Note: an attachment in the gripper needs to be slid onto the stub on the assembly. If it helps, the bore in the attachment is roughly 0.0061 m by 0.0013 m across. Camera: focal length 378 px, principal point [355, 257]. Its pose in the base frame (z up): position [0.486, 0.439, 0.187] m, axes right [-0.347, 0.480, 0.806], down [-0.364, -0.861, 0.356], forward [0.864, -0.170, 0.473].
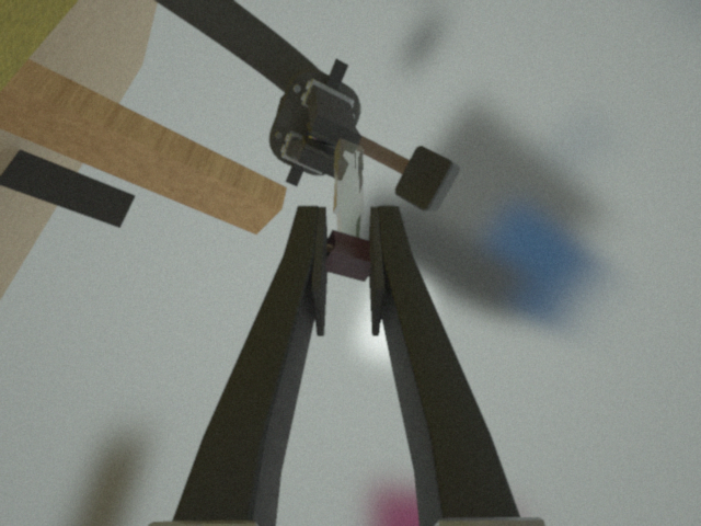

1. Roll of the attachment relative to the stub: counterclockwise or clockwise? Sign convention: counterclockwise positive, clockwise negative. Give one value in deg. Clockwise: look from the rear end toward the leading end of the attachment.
5
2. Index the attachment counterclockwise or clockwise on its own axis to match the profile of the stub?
clockwise
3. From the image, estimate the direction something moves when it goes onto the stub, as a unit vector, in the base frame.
[0.99, 0.00, 0.16]
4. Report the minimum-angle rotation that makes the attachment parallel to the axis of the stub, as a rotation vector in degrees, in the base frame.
[5, -5, -29]
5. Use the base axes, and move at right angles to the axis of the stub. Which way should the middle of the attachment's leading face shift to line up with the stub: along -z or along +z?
-z
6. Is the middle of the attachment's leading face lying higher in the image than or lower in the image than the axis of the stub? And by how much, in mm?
2.2 mm lower
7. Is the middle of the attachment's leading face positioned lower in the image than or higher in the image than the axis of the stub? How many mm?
2.2 mm lower
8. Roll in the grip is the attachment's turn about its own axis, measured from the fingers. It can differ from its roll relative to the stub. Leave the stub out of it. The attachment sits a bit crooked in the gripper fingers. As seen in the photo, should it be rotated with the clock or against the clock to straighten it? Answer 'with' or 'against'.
against
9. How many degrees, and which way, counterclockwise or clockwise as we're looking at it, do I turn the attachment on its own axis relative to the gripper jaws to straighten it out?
22 degrees counterclockwise
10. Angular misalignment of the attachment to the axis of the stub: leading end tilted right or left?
right
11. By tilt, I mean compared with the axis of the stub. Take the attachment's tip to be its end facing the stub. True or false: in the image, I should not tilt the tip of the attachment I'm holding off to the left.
False
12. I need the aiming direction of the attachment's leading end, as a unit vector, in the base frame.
[0.87, 0.50, 0.06]
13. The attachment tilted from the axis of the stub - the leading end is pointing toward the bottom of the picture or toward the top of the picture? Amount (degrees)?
28 degrees up
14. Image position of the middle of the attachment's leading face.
[348, 148]
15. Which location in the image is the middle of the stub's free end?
[329, 142]
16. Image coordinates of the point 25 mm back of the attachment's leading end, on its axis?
[348, 180]
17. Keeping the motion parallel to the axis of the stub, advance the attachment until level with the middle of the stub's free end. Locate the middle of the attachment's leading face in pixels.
[347, 147]
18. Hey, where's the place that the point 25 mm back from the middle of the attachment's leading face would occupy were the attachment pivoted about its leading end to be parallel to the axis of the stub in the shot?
[361, 150]
